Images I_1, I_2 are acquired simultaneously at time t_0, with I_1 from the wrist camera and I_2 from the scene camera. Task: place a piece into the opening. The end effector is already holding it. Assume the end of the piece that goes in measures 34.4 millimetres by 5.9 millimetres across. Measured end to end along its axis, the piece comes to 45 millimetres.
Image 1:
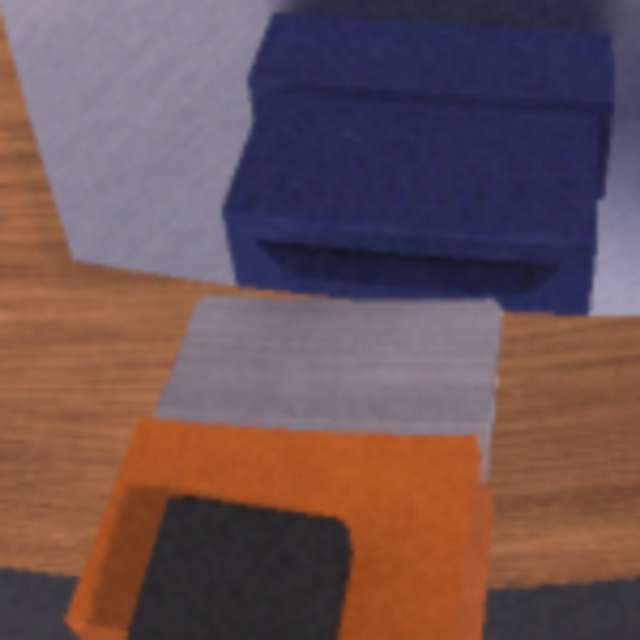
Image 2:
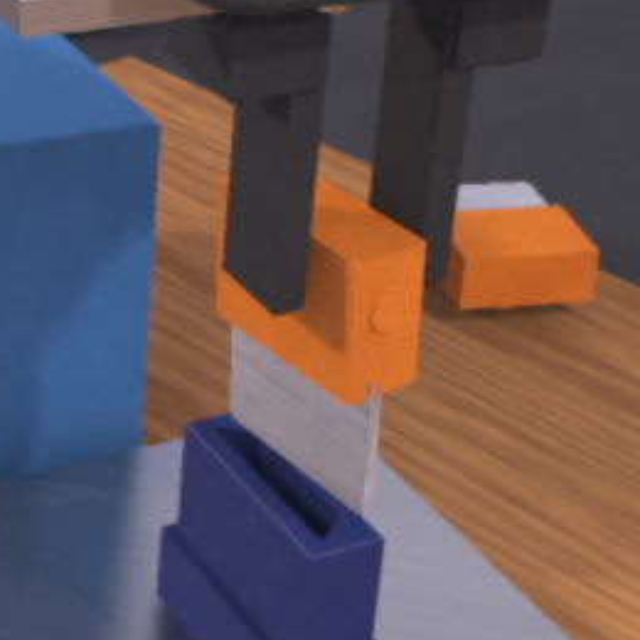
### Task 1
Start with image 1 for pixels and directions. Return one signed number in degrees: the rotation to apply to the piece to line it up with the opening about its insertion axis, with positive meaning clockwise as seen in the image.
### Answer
8
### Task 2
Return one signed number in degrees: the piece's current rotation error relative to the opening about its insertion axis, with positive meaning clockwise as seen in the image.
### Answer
-8
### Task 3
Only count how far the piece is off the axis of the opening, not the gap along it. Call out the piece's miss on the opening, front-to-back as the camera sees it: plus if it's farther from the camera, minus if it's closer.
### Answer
+1.8 mm
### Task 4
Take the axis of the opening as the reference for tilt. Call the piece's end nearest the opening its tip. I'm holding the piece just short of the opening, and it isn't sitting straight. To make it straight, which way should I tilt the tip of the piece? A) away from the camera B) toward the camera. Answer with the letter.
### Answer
B
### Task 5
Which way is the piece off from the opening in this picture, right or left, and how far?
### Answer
Left, 5.3 mm
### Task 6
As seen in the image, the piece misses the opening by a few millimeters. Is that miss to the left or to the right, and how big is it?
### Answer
To the left, 5.3 mm
